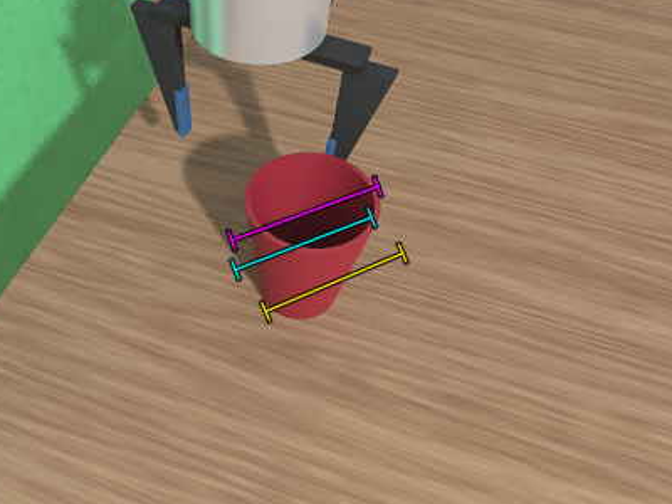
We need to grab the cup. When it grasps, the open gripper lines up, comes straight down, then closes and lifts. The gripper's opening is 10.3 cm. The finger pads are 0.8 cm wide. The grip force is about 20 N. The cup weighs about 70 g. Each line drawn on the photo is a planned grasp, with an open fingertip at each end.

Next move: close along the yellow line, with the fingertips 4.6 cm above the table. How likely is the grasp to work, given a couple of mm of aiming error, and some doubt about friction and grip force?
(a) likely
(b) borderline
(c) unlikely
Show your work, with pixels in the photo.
Open fingertips: (265, 311) and (402, 253)
Way in: clear.
The fingers overlap it by 4.6 cm from their tips.
They meet a corner or a slope.
That's too steep for friction to hold.
Answer: c
